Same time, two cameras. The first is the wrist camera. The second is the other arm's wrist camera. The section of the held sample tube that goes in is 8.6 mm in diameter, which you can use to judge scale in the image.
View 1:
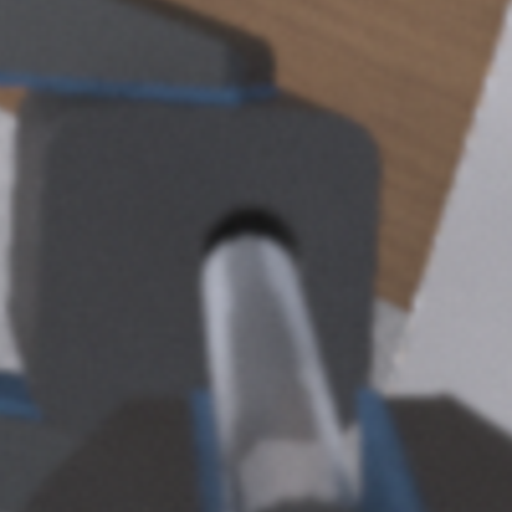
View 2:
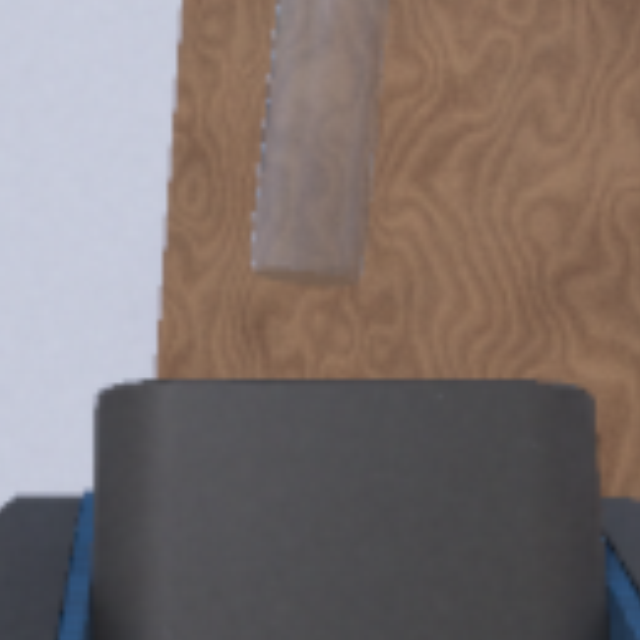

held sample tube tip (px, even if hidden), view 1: [249, 280]
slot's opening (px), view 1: [252, 257]
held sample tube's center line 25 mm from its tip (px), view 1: [265, 367]
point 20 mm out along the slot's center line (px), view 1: [293, 294]
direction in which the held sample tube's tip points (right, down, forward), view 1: [0.01, -0.15, 0.99]
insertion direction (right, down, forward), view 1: [-0.11, -0.04, 0.99]
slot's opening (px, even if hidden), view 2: [302, 438]
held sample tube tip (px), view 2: [305, 278]
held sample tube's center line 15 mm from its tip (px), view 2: [324, 85]
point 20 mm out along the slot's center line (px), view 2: [298, 182]
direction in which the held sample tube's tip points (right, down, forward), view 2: [-0.12, 0.97, -0.22]
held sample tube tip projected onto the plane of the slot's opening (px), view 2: [308, 432]
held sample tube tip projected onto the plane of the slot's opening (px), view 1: [227, 259]
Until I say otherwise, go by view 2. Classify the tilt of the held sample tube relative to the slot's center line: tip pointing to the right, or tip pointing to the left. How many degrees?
7 degrees left
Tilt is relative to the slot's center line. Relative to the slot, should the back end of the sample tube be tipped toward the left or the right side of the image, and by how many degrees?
Toward the left side, 7 degrees
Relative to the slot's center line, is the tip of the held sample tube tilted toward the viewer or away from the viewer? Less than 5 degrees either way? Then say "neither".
away
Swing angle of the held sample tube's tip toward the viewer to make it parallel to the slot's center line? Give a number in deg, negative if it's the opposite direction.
7
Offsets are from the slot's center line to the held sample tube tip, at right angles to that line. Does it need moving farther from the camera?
Yes.
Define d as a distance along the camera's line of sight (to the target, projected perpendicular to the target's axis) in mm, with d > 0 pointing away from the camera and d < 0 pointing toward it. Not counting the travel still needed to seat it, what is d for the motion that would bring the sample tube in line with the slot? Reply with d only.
2.5
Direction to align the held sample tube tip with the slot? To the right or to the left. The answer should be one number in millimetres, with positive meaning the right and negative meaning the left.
-0.4
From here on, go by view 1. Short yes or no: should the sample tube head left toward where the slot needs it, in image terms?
No
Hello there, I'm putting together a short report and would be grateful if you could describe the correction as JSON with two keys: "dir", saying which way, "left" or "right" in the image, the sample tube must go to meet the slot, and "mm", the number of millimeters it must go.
{"dir": "right", "mm": 2.5}
